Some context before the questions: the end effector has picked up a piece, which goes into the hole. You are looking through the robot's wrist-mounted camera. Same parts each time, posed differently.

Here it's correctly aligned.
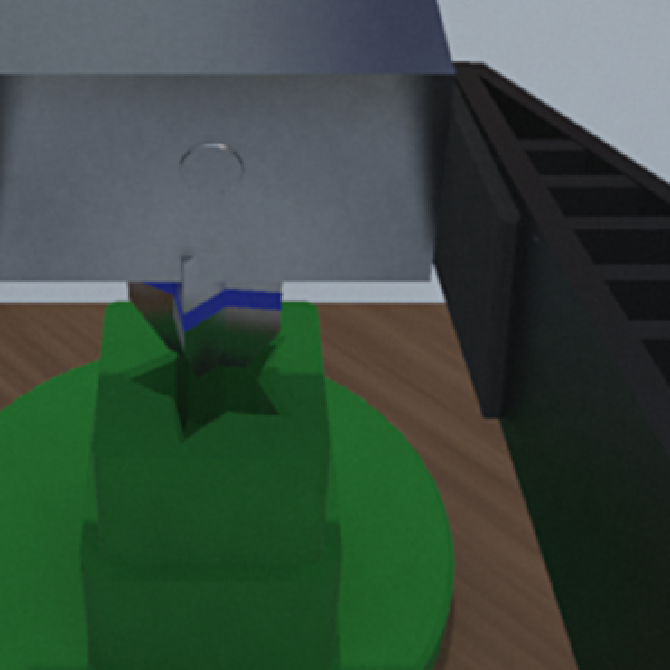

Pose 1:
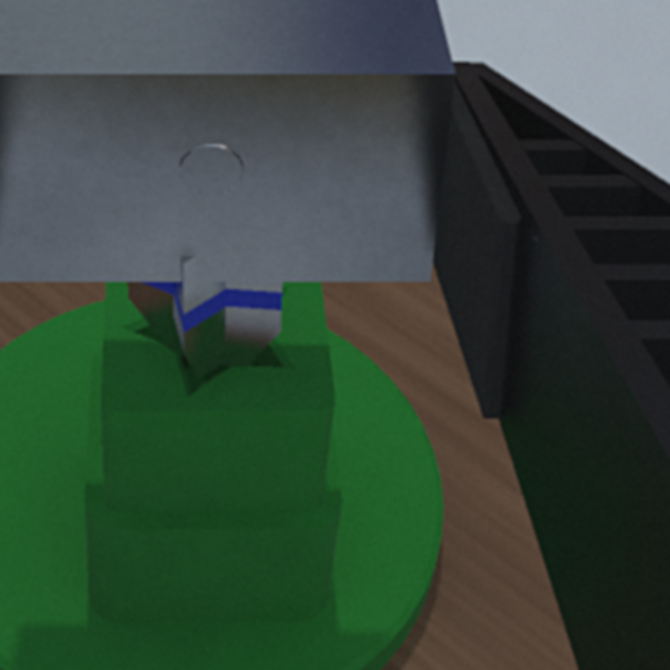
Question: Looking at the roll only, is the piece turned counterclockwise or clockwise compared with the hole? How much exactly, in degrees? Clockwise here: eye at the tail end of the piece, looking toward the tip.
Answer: Clockwise, 2°

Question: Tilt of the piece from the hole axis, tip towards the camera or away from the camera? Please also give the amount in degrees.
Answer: Towards, 3°
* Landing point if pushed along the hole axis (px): (211, 356)

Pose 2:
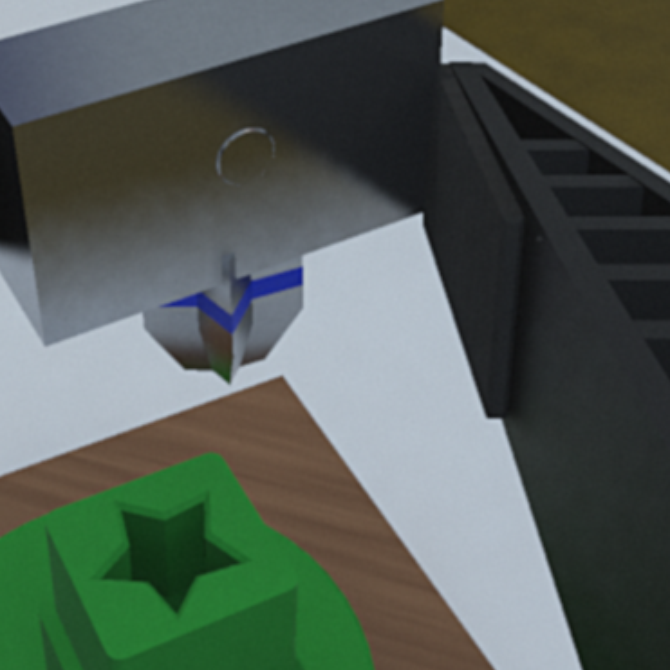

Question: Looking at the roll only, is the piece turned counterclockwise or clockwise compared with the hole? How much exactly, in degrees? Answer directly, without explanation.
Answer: Counterclockwise, 1°

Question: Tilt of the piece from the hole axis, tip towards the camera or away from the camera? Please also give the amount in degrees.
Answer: Towards, 2°
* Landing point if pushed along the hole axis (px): (224, 563)

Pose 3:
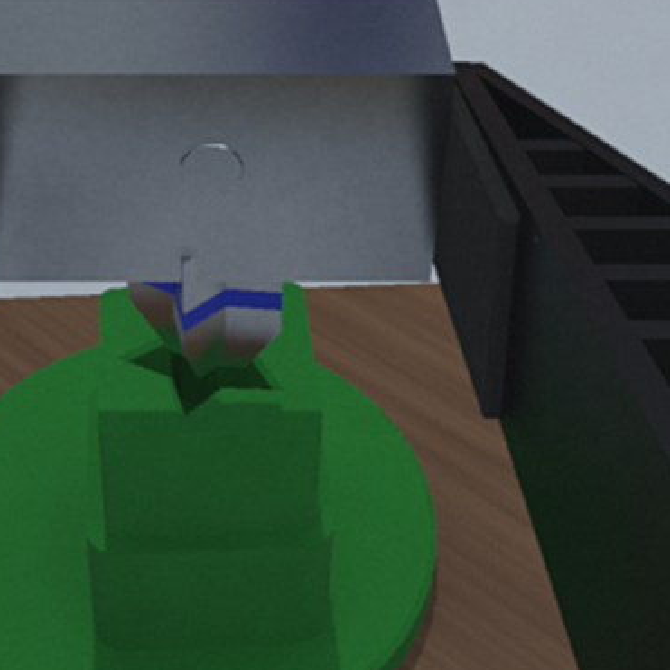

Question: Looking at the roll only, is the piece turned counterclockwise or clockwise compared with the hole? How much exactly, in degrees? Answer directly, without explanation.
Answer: Clockwise, 3°

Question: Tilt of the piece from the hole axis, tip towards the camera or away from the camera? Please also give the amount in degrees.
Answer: 0°
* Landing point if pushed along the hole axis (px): (211, 400)

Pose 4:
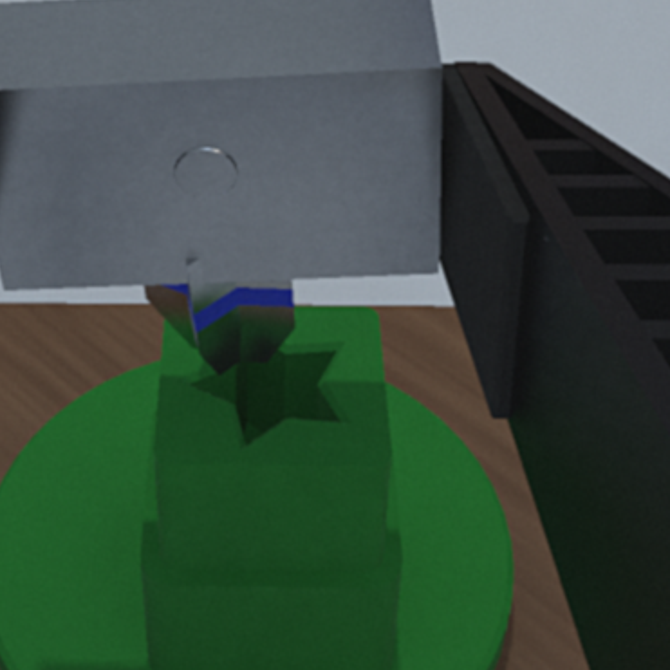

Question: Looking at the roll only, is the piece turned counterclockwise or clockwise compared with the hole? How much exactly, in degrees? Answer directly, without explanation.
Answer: 0°

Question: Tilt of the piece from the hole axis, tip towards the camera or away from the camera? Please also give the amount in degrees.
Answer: Away, 1°
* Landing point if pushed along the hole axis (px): (233, 374)

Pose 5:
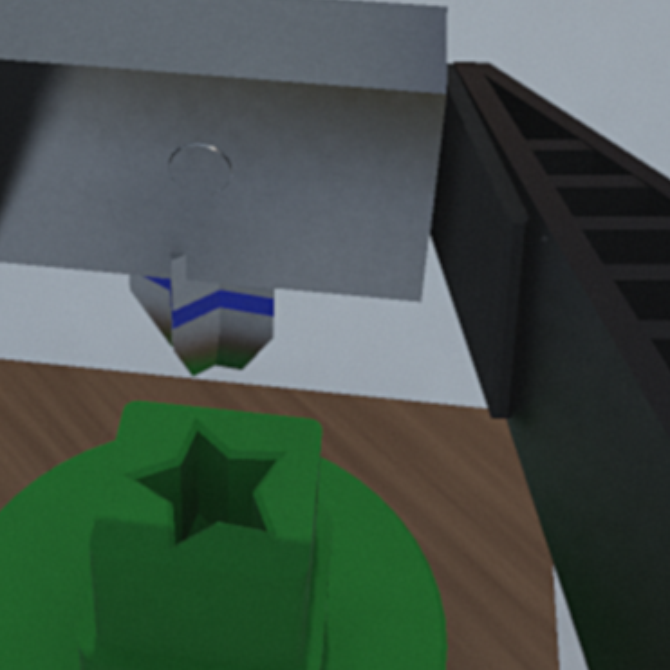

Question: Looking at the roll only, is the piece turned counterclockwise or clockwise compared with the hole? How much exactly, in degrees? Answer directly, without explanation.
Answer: 0°

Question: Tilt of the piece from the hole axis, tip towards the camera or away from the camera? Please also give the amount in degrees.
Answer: 0°
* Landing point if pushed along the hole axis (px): (211, 484)

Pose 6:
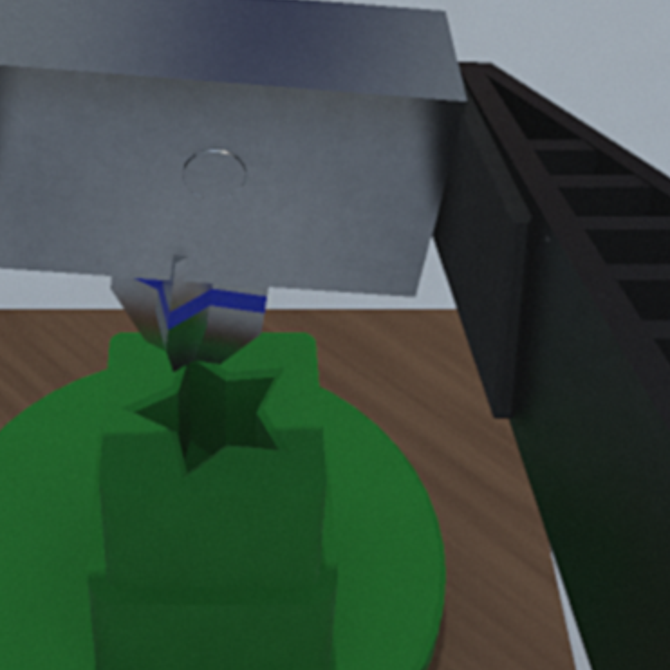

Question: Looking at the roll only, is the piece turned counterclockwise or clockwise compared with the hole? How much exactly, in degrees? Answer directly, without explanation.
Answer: 0°

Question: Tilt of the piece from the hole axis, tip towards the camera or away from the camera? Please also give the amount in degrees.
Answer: 0°
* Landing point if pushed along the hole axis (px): (187, 413)

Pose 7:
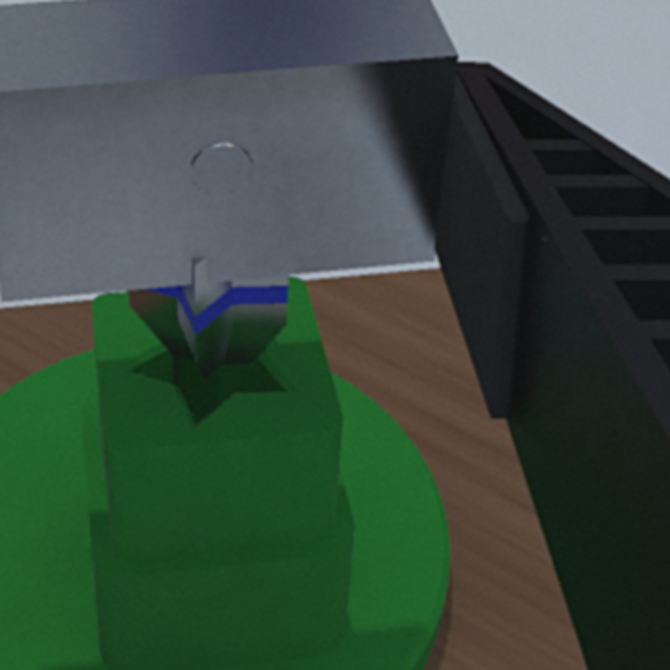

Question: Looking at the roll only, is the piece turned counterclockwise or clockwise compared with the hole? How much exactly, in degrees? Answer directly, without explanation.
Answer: 0°

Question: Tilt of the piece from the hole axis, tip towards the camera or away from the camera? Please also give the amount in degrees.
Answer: 0°
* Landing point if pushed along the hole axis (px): (212, 357)
